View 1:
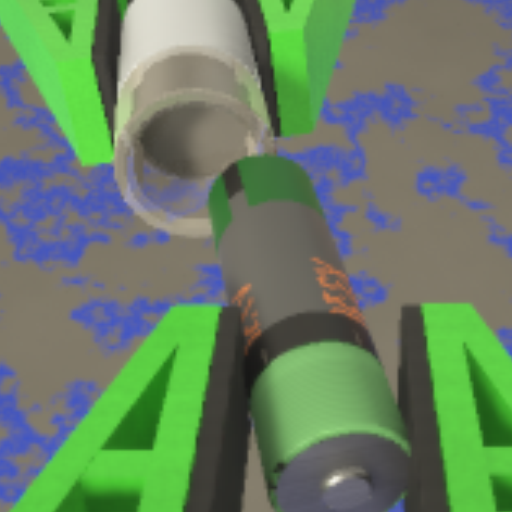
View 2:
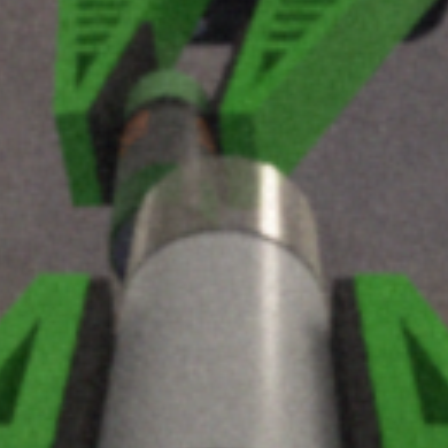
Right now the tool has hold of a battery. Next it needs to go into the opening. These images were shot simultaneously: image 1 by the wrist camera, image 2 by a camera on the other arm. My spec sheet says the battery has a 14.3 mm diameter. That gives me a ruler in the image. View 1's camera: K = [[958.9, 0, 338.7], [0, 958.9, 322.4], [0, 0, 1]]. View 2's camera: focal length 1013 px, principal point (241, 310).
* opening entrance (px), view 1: (197, 168)
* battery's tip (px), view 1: (261, 200)
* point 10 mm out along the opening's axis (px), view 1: (200, 204)
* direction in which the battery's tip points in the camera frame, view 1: [-0.22, -0.62, 0.75]
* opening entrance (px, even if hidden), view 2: (225, 236)
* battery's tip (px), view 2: (164, 253)
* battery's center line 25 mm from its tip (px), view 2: (167, 172)
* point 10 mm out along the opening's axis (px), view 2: (226, 196)
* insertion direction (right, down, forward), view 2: [0.00, 0.57, -0.82]
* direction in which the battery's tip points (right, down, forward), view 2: [0.05, 0.52, -0.85]
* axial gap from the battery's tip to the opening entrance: 3.3 mm
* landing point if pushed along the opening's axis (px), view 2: (163, 267)
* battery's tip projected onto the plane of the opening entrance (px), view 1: (259, 189)
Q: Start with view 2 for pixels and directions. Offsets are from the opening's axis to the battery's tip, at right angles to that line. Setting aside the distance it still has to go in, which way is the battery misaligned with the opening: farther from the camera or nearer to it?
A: Farther
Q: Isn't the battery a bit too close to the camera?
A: No
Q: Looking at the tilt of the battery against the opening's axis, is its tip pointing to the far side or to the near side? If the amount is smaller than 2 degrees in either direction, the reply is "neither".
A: near side
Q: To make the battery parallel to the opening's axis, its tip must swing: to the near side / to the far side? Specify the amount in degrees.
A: 3.9 degrees to the far side
